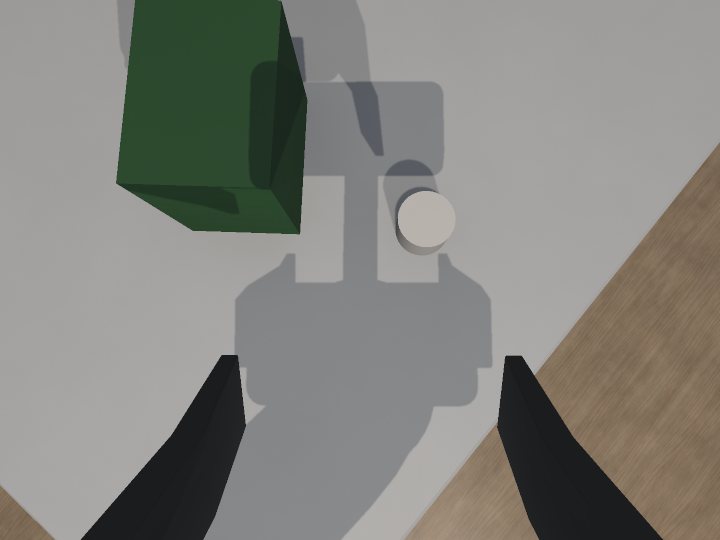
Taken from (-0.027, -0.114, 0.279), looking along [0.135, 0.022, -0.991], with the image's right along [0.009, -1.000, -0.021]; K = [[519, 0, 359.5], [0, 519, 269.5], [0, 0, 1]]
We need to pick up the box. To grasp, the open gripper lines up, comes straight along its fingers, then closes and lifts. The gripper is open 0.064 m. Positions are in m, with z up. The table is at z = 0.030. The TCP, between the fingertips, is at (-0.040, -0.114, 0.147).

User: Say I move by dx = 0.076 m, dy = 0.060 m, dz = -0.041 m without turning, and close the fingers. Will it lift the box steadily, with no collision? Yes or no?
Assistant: Yes
